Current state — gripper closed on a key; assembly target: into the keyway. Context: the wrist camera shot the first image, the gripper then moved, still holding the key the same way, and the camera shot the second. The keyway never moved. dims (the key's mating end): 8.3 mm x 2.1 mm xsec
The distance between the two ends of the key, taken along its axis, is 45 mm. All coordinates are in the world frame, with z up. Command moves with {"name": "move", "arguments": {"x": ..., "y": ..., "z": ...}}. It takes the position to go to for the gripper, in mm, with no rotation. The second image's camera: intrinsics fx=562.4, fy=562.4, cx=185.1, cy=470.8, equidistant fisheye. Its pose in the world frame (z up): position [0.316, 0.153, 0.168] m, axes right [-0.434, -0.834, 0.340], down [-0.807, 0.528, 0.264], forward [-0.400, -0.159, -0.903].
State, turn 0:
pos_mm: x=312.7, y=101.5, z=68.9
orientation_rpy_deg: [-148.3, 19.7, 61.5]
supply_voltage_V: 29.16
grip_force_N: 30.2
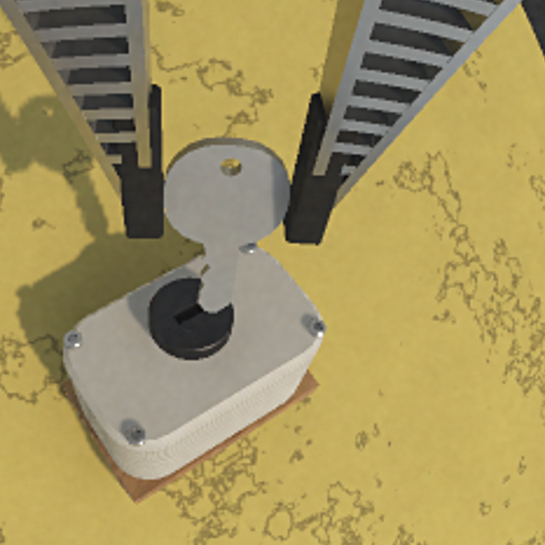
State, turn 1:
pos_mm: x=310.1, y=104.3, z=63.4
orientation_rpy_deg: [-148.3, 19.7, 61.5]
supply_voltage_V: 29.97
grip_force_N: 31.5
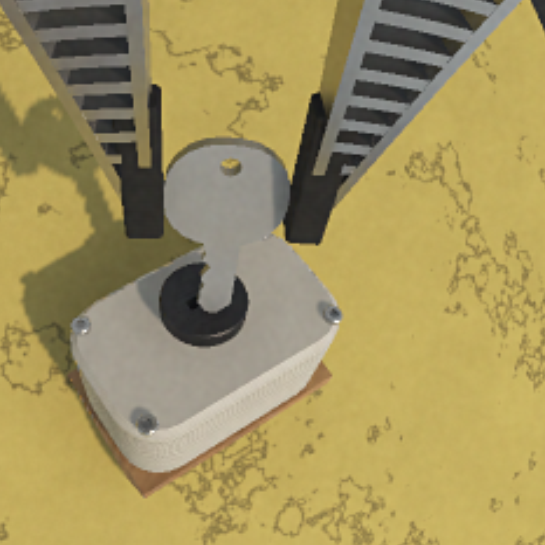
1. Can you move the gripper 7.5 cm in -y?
{"name": "move", "arguments": {"x": 310.1, "y": 29.3, "z": 63.4}}
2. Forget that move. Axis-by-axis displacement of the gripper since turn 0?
x=-2.6, y=2.8, z=-5.5
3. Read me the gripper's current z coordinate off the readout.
63.4
